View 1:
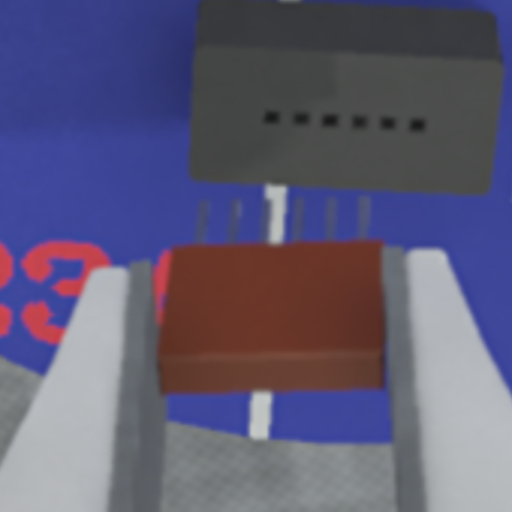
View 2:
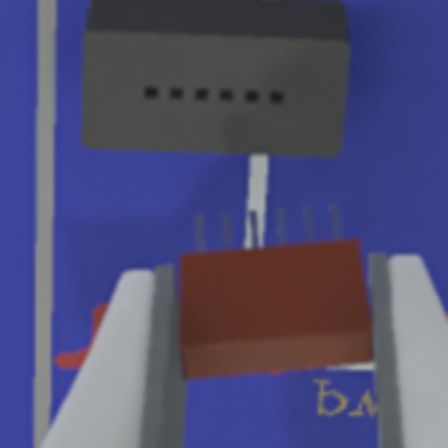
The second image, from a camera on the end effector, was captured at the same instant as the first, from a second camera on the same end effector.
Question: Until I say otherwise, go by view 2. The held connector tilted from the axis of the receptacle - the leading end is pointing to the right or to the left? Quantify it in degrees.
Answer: Left, 2.1°
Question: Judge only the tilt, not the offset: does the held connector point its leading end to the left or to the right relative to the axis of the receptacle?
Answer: Left
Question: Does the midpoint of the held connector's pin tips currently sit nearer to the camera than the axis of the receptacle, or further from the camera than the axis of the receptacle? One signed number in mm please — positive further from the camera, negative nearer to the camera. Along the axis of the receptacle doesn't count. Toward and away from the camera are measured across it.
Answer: 2.9
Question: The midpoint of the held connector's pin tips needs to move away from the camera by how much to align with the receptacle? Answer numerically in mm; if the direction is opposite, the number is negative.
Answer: -2.9
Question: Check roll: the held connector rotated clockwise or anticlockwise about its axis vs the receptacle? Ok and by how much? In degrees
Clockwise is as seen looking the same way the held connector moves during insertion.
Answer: Anticlockwise, 6.8°
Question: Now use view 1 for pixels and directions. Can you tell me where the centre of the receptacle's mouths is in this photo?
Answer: (344, 122)
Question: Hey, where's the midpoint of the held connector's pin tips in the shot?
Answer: (283, 202)
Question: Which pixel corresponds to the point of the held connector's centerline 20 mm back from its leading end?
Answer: (271, 369)
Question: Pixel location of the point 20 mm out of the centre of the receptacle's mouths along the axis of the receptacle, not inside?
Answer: (349, 266)
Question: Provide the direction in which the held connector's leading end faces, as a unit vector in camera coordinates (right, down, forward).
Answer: [0.03, -0.39, 0.92]
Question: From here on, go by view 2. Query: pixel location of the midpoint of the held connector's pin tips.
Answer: (266, 212)
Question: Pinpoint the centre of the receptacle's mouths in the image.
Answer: (214, 95)
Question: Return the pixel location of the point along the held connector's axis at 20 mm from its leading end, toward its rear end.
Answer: (277, 352)
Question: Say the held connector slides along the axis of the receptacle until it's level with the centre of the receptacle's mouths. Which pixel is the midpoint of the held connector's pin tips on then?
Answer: (265, 120)
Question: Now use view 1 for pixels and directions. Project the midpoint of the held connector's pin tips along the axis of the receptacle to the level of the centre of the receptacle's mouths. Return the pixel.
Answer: (285, 92)
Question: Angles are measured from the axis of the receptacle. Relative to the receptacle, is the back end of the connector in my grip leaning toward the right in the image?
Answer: No
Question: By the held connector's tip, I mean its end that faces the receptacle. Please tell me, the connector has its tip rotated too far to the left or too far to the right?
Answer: Too far to the right.
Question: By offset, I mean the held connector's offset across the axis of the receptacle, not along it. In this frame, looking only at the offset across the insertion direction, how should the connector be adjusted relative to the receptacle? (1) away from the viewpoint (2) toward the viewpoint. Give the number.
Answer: 1
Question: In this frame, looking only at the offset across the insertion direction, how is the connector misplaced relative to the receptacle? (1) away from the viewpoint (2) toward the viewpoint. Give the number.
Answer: 2
